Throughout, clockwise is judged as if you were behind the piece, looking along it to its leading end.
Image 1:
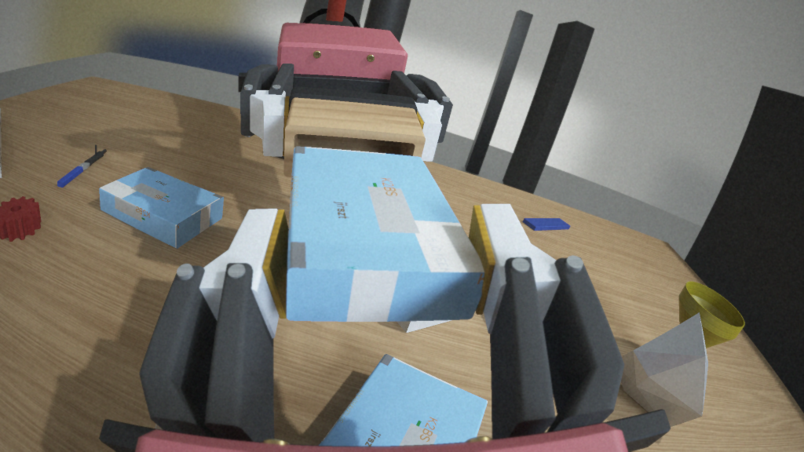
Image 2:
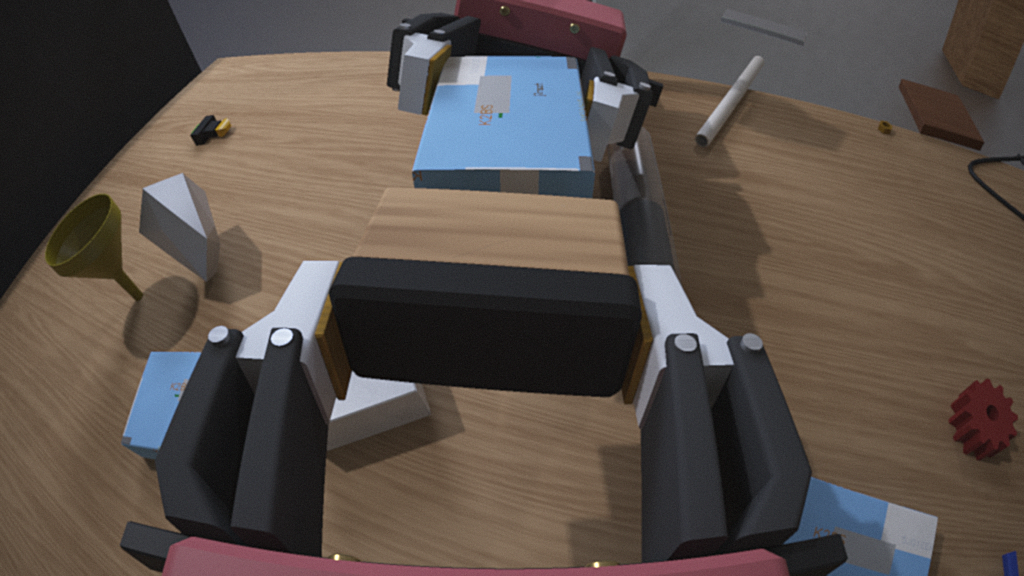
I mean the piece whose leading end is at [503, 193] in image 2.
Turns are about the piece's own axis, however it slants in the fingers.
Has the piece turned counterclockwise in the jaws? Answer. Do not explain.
no
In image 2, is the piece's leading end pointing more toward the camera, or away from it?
toward
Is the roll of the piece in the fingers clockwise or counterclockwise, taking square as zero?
clockwise
